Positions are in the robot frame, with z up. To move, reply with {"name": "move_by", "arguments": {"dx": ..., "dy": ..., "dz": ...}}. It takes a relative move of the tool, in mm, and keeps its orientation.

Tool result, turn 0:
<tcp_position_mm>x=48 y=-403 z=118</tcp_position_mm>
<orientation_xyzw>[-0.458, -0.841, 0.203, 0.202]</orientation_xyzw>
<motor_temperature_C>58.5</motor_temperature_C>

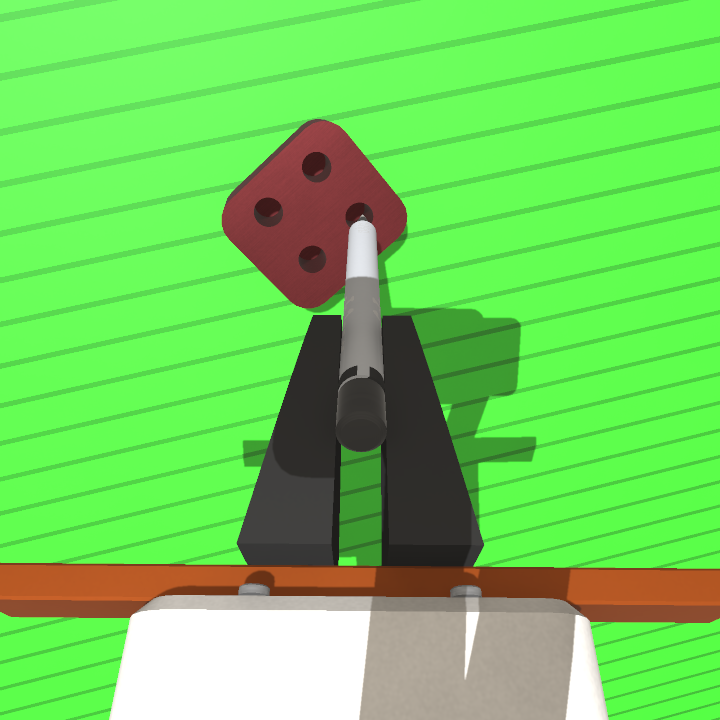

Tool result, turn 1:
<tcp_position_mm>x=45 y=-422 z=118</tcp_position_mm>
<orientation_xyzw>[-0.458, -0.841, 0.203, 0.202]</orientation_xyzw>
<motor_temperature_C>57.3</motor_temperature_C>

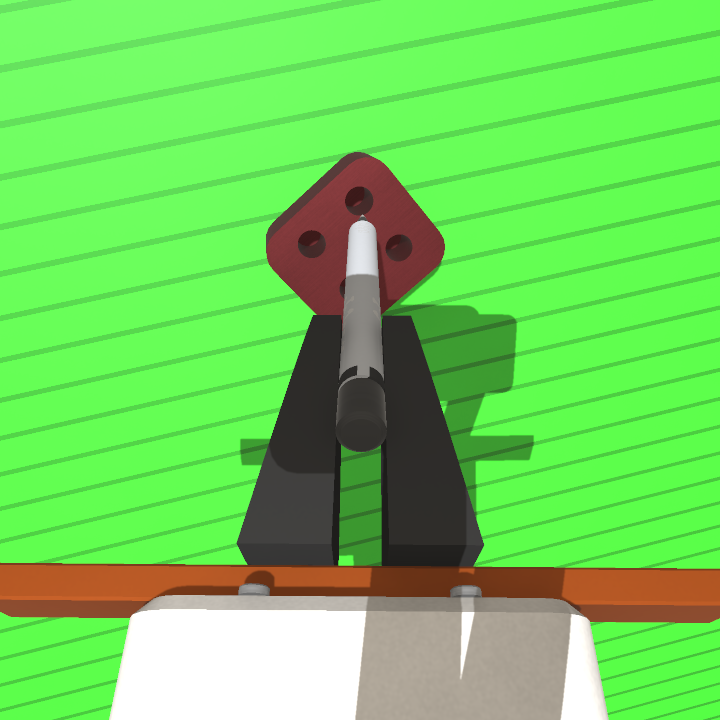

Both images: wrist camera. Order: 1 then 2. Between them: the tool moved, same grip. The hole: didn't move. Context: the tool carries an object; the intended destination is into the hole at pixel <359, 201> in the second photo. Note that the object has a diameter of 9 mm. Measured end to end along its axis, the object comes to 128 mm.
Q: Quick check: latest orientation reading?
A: [-0.458, -0.841, 0.203, 0.202]
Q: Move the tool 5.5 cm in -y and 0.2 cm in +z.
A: {"name": "move_by", "arguments": {"dx": 0, "dy": -55, "dz": 2}}
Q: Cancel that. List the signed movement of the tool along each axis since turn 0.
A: x=-3 y=-19 z=0
